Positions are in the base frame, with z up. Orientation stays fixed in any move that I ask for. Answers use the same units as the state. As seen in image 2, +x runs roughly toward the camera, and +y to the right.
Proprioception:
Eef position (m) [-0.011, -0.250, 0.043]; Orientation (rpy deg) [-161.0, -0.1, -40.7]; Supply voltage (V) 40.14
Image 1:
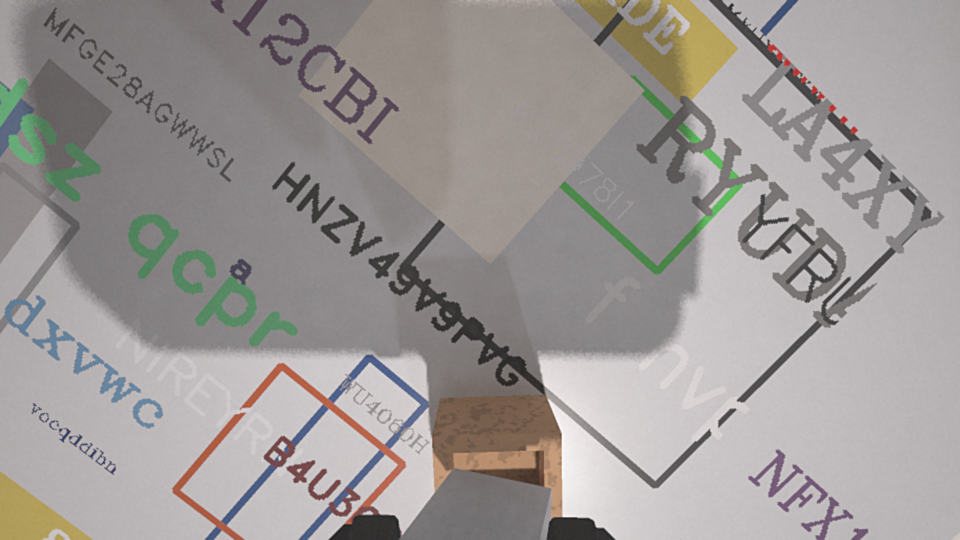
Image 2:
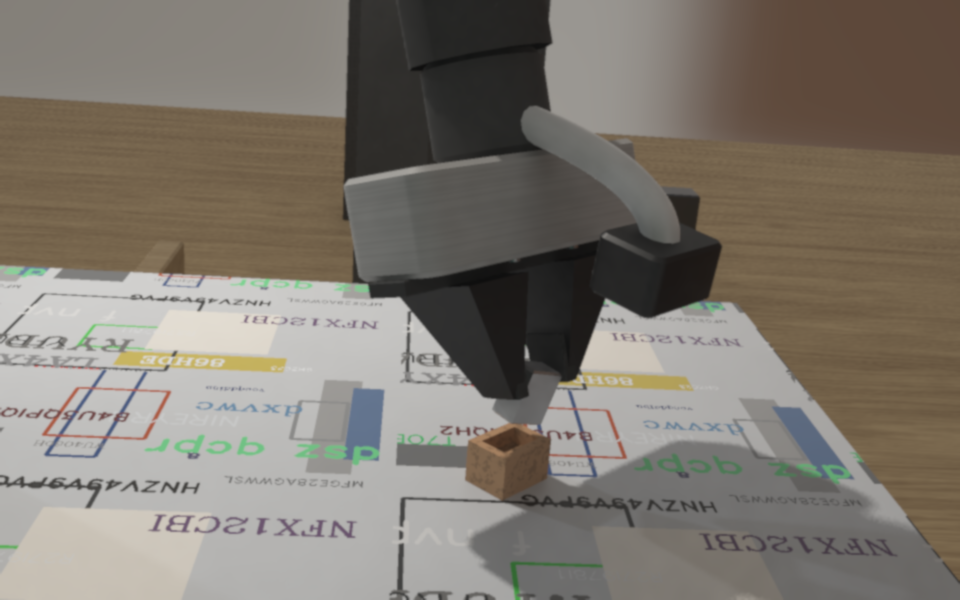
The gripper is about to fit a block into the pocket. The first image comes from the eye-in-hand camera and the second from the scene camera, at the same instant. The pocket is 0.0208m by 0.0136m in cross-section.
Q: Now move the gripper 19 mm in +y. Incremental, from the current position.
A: [0.000, 0.019, 0.000]
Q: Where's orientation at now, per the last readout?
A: [-161.0, -0.1, -40.7]
